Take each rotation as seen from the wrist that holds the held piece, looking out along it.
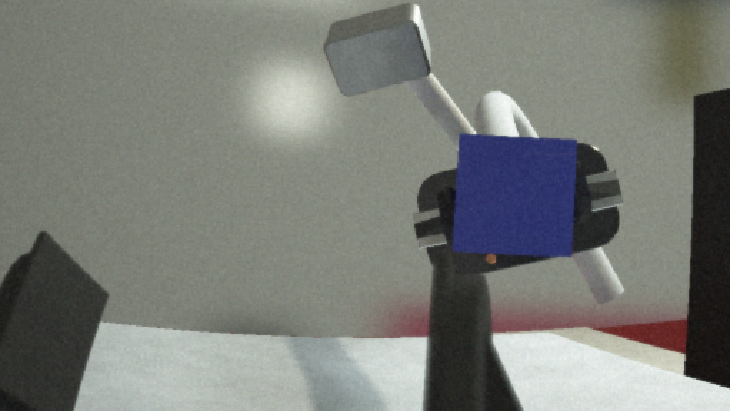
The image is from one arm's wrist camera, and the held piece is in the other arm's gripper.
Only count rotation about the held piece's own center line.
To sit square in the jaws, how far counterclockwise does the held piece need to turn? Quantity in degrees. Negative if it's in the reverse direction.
-15
